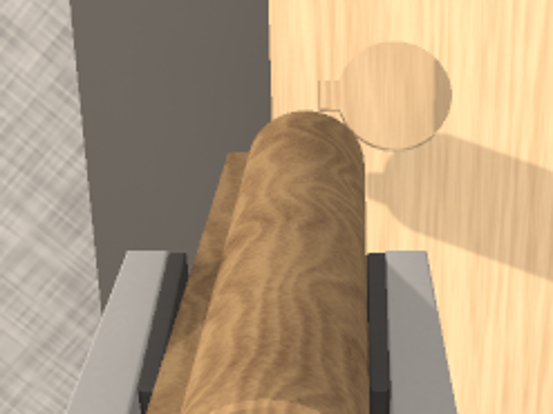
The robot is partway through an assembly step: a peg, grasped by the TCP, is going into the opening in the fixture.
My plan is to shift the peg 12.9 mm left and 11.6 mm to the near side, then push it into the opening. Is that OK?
Not yet. That move goes the wrong way. Tilt the peg's rear end 4° left, pivoting on its tip. Shift the peg 12.9 mm right and 11.6 mm to the near side. Then push it straight in.
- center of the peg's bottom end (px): (306, 165)
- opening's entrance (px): (394, 97)
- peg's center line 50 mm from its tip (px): (290, 299)
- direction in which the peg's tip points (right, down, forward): [0.00, -0.38, 0.92]
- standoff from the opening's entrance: 13.0 mm
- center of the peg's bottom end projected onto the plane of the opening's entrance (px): (314, 140)
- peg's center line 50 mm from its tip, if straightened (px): (265, 298)
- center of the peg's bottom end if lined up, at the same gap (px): (391, 119)
